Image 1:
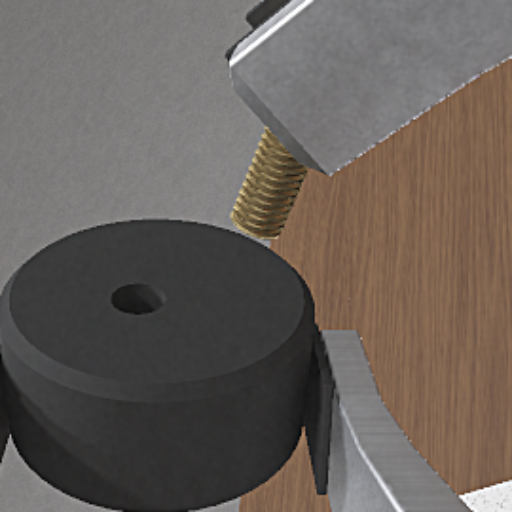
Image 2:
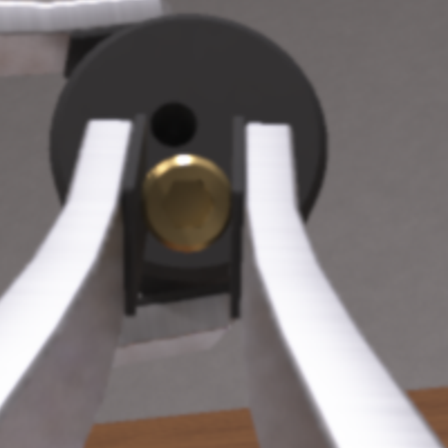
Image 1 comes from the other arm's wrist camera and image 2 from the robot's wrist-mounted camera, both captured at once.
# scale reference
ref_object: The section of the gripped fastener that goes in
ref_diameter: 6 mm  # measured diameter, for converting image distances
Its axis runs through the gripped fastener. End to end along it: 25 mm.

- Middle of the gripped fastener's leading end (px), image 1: [255, 225]
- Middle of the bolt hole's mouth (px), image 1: [138, 298]
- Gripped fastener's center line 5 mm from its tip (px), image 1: [271, 185]
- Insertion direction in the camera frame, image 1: [-0.02, 0.85, 0.53]
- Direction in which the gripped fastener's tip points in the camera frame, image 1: [-0.31, 0.80, 0.51]
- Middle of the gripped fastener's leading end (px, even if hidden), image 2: [173, 197]
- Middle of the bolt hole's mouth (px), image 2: [173, 124]
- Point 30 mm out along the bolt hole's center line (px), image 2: [176, 36]
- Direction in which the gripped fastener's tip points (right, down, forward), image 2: [-0.10, 0.11, 0.99]
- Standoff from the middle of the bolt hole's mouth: 11.6 mm
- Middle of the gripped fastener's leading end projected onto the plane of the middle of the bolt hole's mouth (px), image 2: [172, 221]
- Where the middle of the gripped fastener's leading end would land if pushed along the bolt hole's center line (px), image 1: [249, 313]

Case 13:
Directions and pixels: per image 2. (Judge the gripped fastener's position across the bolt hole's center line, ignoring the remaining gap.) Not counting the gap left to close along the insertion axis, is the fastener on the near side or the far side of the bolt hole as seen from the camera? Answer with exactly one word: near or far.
near

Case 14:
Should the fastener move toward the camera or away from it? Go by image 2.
away

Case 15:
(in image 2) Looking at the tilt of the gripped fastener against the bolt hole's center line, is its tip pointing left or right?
Left

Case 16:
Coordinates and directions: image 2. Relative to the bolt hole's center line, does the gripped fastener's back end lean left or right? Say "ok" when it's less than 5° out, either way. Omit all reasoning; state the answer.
ok

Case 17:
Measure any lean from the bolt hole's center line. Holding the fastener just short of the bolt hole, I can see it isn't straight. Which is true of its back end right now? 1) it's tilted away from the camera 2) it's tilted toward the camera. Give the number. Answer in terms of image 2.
2

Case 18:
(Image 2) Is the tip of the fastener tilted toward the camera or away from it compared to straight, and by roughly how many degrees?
Away from the camera, 16.4°

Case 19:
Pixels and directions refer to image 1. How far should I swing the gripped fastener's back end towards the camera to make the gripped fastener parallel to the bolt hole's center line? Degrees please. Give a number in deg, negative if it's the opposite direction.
-0.1

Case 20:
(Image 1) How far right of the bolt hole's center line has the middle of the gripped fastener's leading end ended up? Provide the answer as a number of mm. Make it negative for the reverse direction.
12.9
